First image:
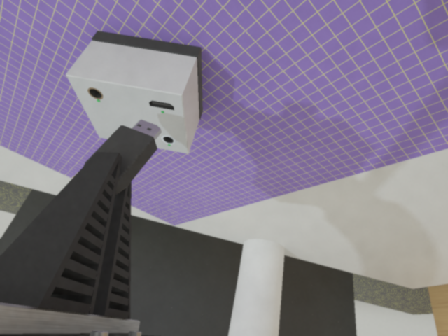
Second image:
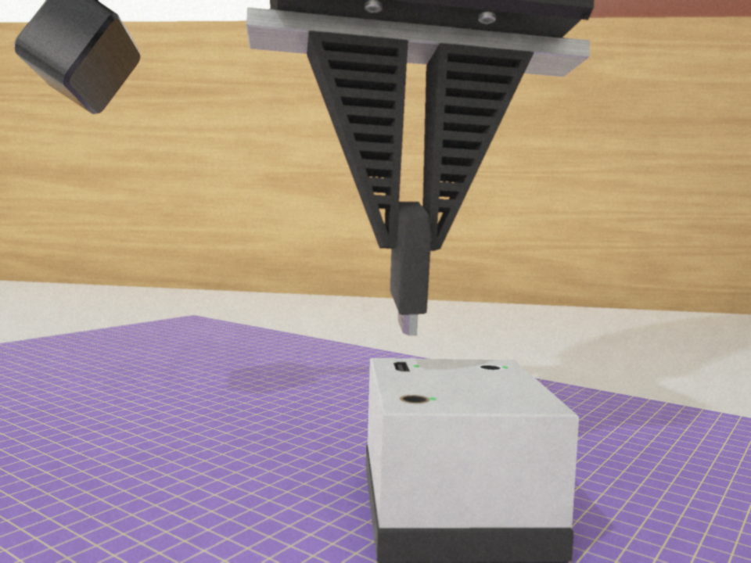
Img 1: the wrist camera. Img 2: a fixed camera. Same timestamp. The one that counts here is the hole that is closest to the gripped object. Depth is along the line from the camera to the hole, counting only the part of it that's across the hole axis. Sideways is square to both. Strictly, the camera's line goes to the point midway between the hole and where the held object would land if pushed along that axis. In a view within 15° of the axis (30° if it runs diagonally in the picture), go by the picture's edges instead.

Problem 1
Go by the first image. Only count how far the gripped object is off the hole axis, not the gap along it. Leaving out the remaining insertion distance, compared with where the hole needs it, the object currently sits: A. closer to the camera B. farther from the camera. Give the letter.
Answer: B
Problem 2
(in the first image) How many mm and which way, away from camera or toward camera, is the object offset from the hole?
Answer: 1.8 mm away from the camera.
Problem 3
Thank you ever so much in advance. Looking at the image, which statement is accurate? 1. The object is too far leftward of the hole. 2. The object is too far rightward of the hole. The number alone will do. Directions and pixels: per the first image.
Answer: 1
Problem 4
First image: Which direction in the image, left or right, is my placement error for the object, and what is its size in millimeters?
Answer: Left, 1.3 mm
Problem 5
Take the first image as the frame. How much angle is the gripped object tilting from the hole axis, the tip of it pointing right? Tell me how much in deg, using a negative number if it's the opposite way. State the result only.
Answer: 14.5
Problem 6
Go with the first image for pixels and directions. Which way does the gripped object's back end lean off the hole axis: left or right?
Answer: left
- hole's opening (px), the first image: (161, 105)
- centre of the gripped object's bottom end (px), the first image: (150, 124)
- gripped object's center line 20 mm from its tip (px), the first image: (126, 151)
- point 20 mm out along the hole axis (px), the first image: (149, 132)
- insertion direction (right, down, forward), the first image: [0.18, -0.83, 0.53]
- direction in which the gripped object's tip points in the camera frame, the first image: [0.44, -0.74, 0.51]
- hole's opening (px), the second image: (401, 366)
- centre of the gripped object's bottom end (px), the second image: (406, 326)
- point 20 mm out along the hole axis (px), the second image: (403, 308)
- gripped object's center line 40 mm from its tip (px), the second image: (411, 212)
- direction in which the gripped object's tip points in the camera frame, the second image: [-0.02, 0.93, 0.38]
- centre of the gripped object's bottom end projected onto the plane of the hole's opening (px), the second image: (405, 368)
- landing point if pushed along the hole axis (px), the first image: (158, 105)
